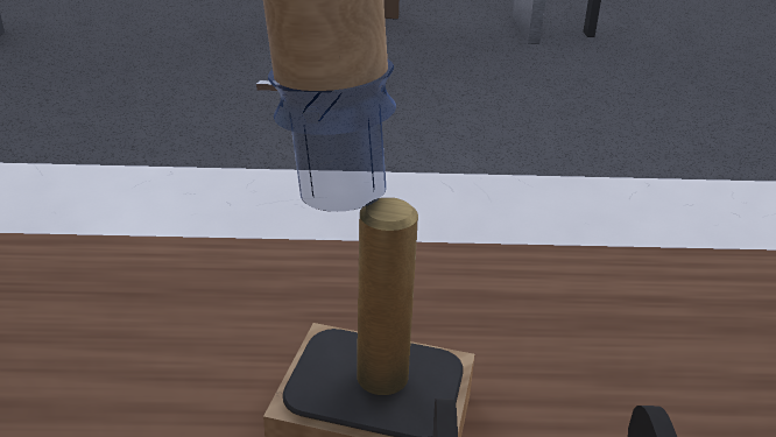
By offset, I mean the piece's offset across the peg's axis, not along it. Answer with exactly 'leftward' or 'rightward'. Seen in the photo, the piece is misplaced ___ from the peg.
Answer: leftward

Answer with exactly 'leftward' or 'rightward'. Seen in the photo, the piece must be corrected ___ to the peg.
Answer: rightward

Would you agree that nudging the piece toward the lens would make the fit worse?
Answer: No

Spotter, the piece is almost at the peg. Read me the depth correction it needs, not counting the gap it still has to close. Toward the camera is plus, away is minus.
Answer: +6.9 mm

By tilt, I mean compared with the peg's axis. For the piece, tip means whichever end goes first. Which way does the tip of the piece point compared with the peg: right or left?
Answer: Right
